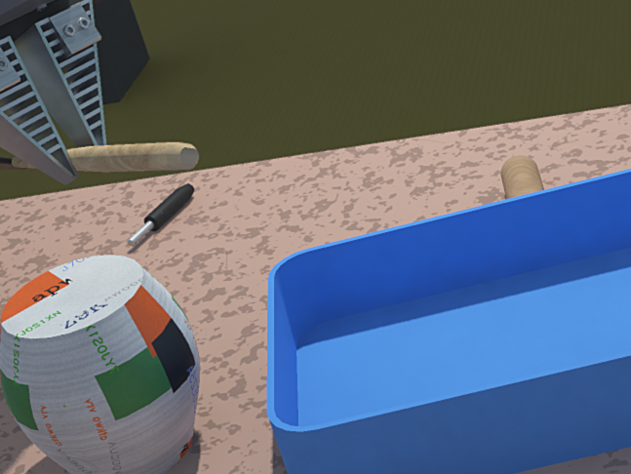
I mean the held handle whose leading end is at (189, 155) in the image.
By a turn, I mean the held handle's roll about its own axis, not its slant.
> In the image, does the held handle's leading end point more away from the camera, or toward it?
toward
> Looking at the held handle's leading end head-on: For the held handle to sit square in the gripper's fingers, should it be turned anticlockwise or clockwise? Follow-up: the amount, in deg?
anticlockwise, 30°
